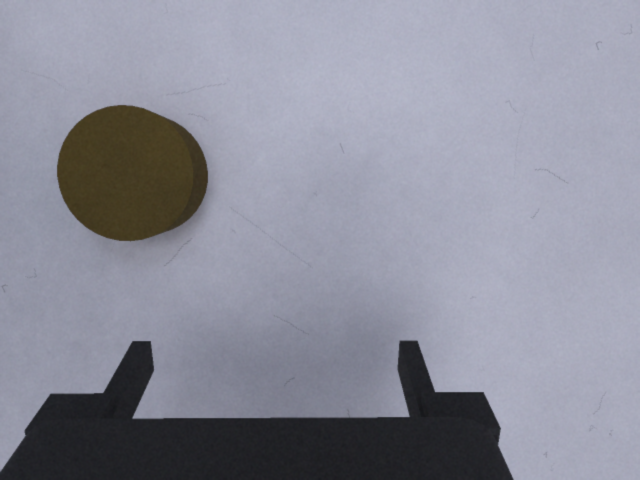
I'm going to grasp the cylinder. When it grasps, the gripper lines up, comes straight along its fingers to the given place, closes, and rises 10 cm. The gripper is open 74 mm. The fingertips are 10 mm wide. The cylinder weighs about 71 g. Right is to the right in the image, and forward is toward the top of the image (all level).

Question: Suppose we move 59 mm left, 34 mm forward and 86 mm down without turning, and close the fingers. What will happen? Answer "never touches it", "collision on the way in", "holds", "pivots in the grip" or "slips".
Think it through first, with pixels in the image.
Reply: Open fingertips: [72, 221] and [237, 221]
Their height above the table: 12 mm
Way in: clear.
The fingers overlap it by 22 mm from their tips.
They meet a corner or a slope.
That's too steep for friction to hold.
Answer: slips

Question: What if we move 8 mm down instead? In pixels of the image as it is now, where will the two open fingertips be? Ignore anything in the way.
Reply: [161, 344] and [393, 344]

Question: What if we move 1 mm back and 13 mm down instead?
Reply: [165, 344] and [391, 343]

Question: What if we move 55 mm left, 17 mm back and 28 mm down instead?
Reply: [22, 375] and [231, 374]

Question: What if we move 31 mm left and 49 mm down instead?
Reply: [109, 314] and [298, 313]

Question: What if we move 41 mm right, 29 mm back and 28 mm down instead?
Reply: [292, 405] and [496, 405]

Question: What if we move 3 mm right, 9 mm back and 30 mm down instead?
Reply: [185, 350] and [391, 350]
